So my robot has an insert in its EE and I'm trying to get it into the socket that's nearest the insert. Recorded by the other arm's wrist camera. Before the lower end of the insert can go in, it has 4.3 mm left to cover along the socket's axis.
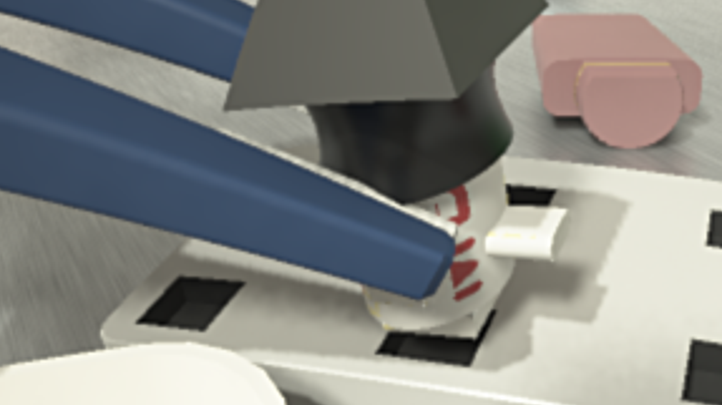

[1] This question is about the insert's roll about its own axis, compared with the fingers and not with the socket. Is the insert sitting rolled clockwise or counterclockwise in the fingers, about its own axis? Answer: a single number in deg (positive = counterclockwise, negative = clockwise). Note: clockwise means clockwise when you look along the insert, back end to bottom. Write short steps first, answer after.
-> Across its bottom, its midline runs from [405, 303] to [490, 309]
Square in the fingers, that would run from [402, 311] to [493, 301]
So it's rolled about 18° clockwise
Final answer: -18
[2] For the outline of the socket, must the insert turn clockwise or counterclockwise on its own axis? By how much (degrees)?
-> 3 deg counterclockwise
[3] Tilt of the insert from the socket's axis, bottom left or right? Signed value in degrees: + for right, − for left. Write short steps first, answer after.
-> Bottom at [447, 306]
30 mm back along its center line: [410, 116]
If it were straight, that would be at [433, 114]
The difference has a component of 23.3 px left
At about 7.92 px/mm, that's 23.3 / 7.92 = 2.9 mm
Its back end leans asin(2.9 / 30) = 6° that way, so its bottom points right
Final answer: 6
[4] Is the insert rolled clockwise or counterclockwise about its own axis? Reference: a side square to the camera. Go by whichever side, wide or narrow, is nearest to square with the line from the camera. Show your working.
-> Across its bottom, its midline runs from [405, 303] to [490, 309]
Square to the camera, that would run from [402, 315] to [492, 297]
So it's rolled about 27° clockwise
Final answer: Clockwise
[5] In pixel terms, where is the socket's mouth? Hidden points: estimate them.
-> [437, 331]
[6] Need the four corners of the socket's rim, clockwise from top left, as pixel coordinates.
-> [408, 298], [497, 310], [470, 367], [374, 354]
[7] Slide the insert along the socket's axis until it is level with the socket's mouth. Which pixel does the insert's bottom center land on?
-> [449, 329]
